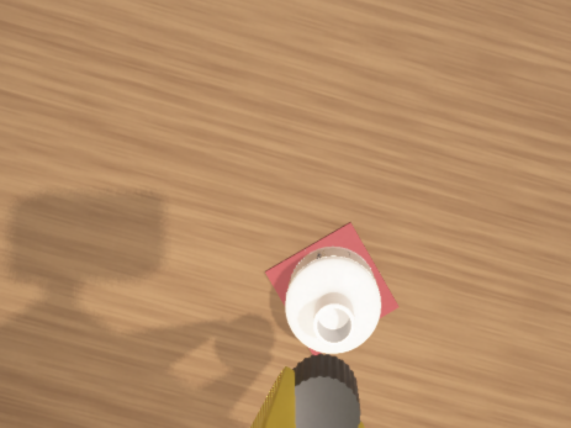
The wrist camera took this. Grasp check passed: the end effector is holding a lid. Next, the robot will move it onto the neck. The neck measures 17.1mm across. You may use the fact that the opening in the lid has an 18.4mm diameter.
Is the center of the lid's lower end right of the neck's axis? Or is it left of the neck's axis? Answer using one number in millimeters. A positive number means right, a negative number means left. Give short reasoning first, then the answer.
Leading end at (321, 389), neck at (334, 325)
Gap along the axis ≈ 42.6 mm
Pushed straight on, it lands at (322, 335)
Its miss has a component of 12.2 px left
Scale that way ≈ 2.5 px/mm
Offset = 12.2 / 2.5 = 4.9 mm
So: -4.9
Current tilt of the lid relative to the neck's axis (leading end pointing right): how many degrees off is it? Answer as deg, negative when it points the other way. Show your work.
Leading end at (321, 389)
10 mm back along its center line: (321, 406)
If it were straight, that would be at (321, 406)
The difference has a component of 0.2 px left
At about 3.35 px/mm, that's 0.2 / 3.35 = 0.1 mm
Its tail end leans asin(0.1 / 10) = 1° that way, so its leading end points right
So: 1
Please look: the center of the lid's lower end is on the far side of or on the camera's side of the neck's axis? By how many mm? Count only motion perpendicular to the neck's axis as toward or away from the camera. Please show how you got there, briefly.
Leading end at (321, 389), neck at (334, 325)
Gap along the axis ≈ 42.6 mm
Pushed straight on, it lands at (322, 335)
Its miss has a component of 9.6 px away from the camera
Scale that way ≈ 2.49 px/mm
Offset = 9.6 / 2.49 = 3.9 mm
So: Far side, 3.9 mm
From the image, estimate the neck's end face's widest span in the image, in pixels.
43 px
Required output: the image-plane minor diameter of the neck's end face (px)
42 px
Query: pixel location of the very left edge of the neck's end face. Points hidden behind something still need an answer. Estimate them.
(313, 326)
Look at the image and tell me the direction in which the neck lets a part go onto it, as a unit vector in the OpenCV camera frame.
[-0.04, 0.00, 1.00]
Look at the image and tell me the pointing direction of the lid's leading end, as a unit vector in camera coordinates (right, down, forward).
[-0.04, 0.01, 1.00]
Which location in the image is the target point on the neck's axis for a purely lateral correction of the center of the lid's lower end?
(337, 376)
